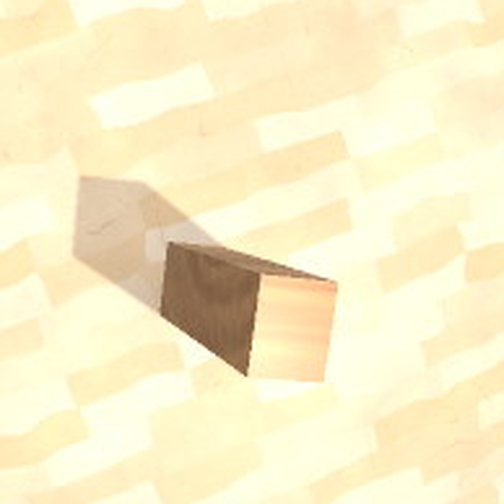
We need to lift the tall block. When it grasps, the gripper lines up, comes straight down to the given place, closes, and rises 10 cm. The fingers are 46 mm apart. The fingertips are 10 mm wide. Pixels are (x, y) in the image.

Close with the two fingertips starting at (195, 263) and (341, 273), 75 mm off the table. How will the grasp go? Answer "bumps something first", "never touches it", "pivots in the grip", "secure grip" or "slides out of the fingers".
secure grip
